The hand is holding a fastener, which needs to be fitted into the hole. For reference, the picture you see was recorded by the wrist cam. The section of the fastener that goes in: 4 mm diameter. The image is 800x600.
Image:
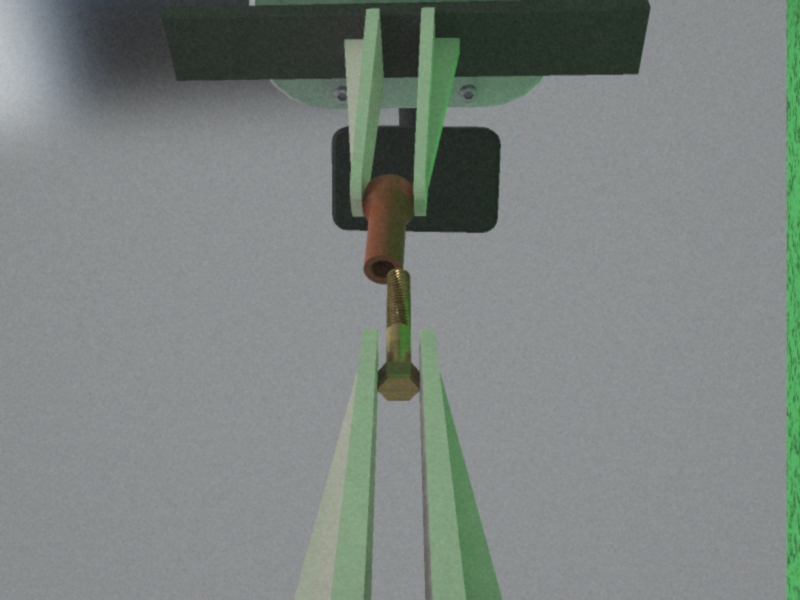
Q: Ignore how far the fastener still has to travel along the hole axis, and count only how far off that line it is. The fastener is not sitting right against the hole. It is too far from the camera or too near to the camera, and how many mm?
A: Too near to the camera, by 7.3 mm.
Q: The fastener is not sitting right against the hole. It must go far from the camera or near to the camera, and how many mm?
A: Far from the camera, by 7.3 mm.
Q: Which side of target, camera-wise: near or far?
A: Near.
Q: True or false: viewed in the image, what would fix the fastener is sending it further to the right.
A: False
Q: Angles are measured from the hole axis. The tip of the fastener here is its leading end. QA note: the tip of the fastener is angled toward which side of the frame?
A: Left
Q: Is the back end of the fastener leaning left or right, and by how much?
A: Right, 2.6°
